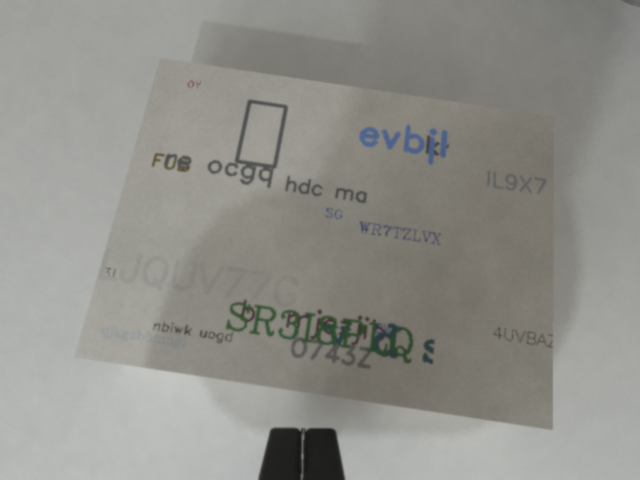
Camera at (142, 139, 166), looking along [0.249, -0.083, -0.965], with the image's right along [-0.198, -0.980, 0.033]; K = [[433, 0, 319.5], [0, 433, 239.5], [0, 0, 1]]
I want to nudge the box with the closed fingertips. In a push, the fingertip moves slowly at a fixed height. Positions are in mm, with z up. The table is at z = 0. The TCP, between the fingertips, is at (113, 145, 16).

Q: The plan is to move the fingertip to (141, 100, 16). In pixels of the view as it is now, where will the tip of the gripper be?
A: (416, 335)

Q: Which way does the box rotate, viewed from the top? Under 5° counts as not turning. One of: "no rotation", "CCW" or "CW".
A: CCW

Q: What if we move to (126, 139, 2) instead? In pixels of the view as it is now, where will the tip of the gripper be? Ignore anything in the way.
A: (313, 401)
